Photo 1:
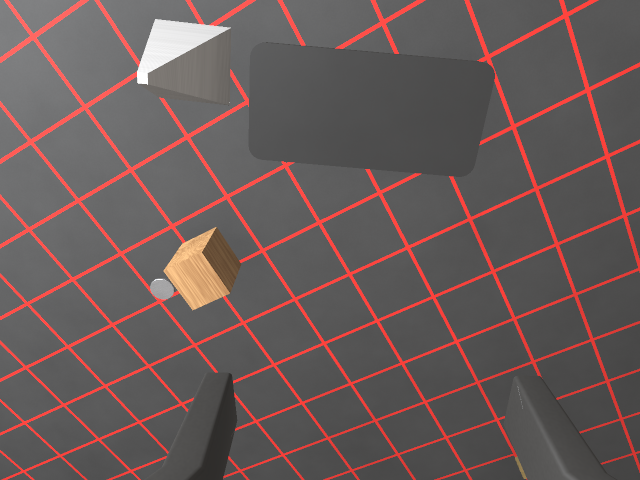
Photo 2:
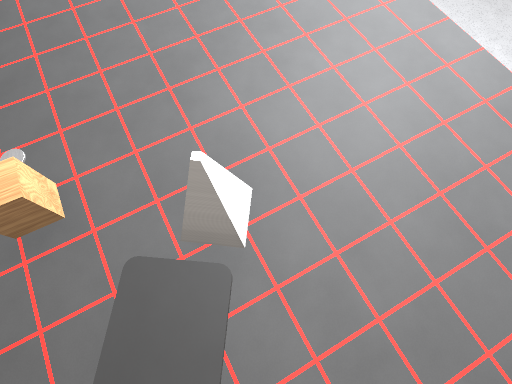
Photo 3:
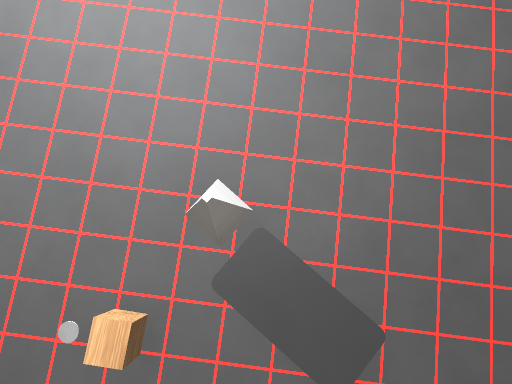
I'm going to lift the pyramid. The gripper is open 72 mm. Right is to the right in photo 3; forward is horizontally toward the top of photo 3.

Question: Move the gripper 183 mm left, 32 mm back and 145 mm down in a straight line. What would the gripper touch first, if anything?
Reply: Nothing
